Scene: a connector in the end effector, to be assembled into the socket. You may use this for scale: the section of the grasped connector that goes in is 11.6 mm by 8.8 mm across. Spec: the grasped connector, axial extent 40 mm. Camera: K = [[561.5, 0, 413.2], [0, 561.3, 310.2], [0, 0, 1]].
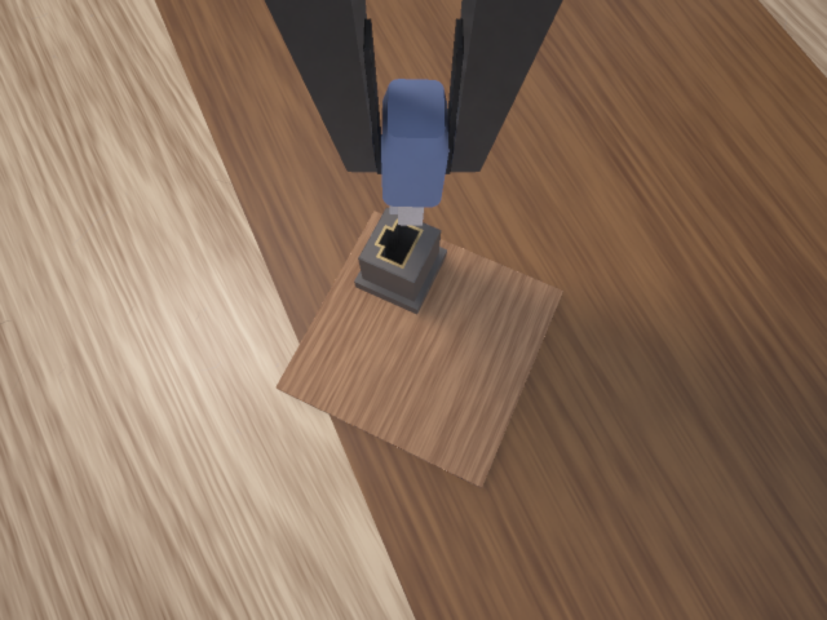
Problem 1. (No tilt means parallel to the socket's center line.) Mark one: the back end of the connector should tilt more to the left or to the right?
left
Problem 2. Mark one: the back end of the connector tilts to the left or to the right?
right
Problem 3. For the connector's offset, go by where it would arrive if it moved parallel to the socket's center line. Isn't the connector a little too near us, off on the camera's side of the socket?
No
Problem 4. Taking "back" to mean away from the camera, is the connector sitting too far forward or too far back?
too far back
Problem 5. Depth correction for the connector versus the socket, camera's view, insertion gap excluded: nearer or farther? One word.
nearer
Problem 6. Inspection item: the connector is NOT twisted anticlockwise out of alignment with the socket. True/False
False
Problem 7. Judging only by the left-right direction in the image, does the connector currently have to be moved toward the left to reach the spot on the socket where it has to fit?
Yes
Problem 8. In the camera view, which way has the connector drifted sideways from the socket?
To the right
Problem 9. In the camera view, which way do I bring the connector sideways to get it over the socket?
To the left
